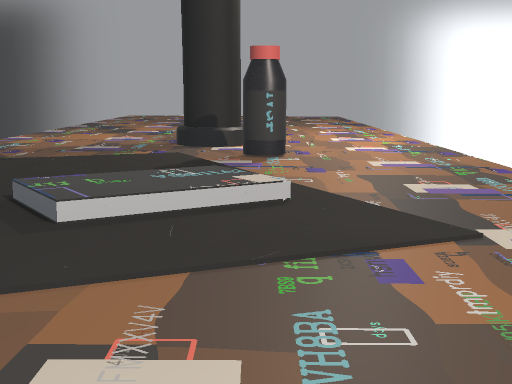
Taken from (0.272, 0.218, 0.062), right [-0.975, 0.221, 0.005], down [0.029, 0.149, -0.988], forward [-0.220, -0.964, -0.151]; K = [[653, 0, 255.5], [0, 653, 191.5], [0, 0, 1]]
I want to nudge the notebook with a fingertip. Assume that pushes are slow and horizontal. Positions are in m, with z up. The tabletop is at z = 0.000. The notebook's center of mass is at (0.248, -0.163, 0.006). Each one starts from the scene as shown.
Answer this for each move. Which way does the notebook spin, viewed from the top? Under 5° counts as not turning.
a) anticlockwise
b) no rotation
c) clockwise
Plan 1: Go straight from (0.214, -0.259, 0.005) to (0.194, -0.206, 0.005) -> c
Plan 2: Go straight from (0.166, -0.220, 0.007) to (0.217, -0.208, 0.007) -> a
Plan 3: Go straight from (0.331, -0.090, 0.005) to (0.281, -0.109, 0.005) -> a
